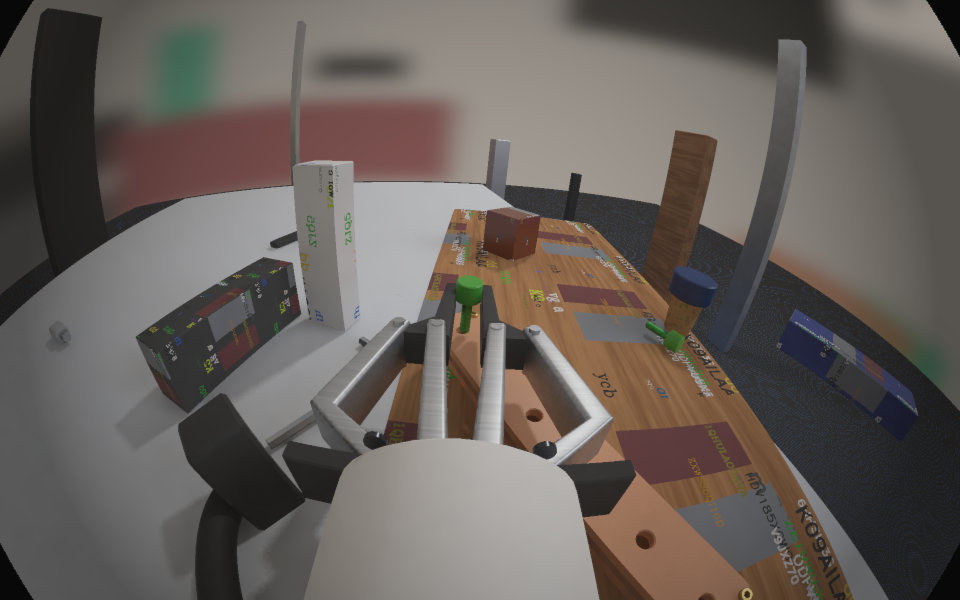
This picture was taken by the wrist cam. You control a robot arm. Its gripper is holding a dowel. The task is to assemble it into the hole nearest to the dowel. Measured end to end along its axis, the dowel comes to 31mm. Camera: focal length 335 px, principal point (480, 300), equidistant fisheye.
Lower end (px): (464, 332)
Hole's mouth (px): (462, 329)
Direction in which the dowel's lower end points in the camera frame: [-0.12, 0.85, 0.51]
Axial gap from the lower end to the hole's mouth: 1.8 mm
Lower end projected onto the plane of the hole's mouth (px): (463, 335)
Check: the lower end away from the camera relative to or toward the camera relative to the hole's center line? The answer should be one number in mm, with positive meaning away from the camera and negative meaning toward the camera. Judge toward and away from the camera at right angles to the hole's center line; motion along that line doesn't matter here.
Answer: -5.3
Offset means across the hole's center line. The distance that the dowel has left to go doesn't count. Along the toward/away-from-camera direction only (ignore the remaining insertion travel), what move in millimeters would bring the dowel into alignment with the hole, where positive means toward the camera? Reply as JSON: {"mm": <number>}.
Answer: {"mm": -5.3}
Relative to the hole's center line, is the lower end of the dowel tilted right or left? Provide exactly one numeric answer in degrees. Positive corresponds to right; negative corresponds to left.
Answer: -1
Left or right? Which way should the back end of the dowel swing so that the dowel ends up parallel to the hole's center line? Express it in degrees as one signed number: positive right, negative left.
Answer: -1
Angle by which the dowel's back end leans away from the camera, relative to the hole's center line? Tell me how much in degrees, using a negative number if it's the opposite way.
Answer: -2
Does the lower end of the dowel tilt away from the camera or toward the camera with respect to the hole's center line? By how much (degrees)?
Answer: Away, 2°
